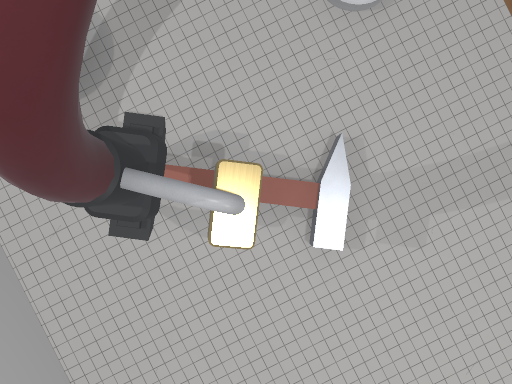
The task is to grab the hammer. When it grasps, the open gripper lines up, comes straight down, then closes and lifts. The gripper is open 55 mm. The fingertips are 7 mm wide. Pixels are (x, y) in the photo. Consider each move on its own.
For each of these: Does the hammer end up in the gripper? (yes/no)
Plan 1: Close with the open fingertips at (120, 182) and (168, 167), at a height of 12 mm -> no
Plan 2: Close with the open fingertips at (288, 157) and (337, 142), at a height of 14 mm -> no
